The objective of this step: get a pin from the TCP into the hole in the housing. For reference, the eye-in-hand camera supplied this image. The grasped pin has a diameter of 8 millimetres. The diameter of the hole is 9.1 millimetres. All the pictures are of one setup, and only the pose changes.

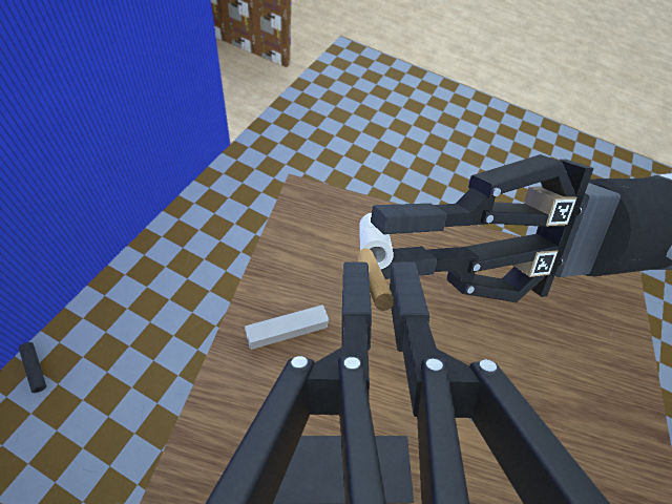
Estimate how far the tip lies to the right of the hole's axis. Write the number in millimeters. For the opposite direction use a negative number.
-5.8
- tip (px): (365, 255)
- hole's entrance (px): (376, 255)

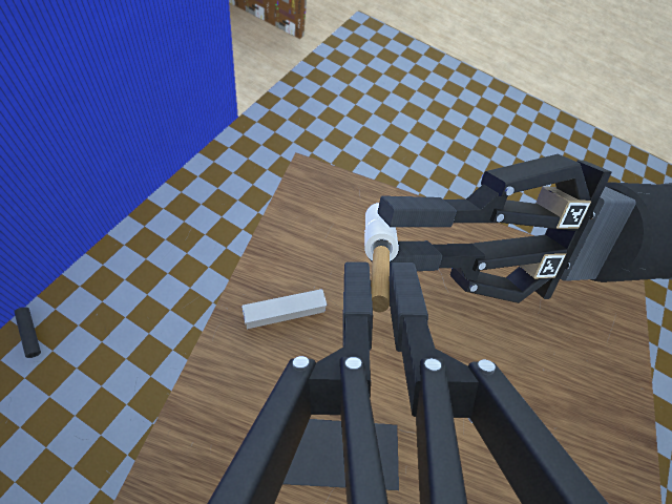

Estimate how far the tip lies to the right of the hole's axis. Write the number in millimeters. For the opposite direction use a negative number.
-0.3
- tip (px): (381, 253)
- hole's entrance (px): (381, 248)

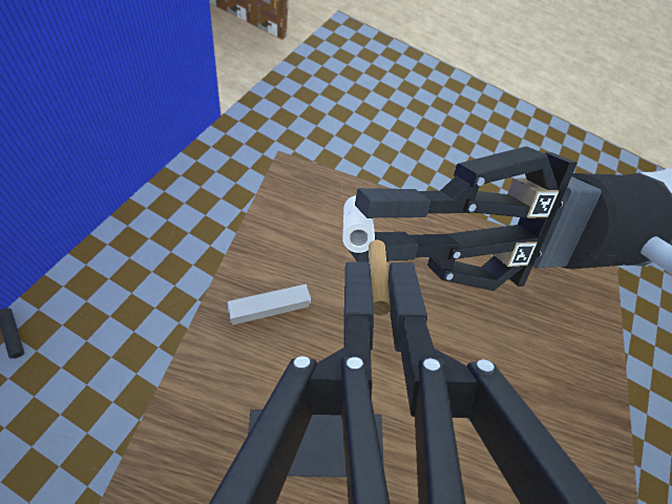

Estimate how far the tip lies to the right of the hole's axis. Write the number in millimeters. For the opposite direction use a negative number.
8.4

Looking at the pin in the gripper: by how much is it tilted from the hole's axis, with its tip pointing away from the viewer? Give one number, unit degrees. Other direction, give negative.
-8
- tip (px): (376, 246)
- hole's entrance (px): (358, 238)
